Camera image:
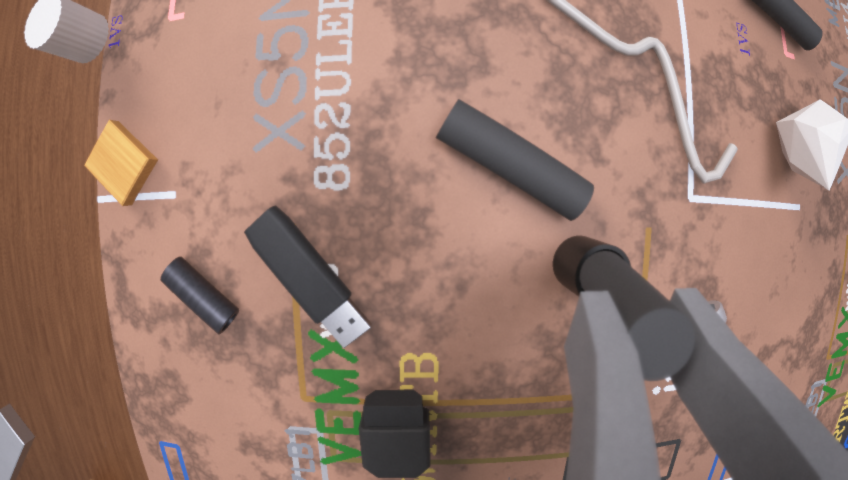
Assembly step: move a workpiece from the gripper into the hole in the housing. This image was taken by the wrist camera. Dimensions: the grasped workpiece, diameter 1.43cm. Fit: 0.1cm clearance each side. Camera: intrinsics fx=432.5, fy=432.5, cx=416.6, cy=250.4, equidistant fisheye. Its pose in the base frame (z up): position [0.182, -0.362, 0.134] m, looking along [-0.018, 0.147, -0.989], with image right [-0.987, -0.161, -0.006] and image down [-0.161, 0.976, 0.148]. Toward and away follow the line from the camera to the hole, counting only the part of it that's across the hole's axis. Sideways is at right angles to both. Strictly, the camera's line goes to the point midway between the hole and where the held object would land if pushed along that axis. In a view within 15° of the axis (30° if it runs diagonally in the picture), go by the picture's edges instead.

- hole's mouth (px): [604, 276]
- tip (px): [603, 275]
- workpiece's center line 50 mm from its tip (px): [659, 345]
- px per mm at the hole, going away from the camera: 2.9
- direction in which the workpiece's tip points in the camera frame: [0.20, -0.20, 0.96]
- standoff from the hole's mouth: 3.9 mm
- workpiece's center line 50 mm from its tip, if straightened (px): [705, 329]
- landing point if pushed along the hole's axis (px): [598, 272]
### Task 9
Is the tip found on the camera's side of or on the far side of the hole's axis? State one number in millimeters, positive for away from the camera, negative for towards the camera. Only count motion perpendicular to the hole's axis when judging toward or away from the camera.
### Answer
-2.2
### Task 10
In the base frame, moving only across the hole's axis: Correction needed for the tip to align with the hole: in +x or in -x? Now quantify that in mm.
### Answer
-x, 2.1 mm
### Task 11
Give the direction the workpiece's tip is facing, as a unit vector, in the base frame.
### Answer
[-0.18, -0.08, -0.98]
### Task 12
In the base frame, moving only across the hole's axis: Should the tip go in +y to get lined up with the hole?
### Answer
yes
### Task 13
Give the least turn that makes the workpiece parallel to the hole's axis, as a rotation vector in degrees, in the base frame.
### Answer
[5, -11, 0]
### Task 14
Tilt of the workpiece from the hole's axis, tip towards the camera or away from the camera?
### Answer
away
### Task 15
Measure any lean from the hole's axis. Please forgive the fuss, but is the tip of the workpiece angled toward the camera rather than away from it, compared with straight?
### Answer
No
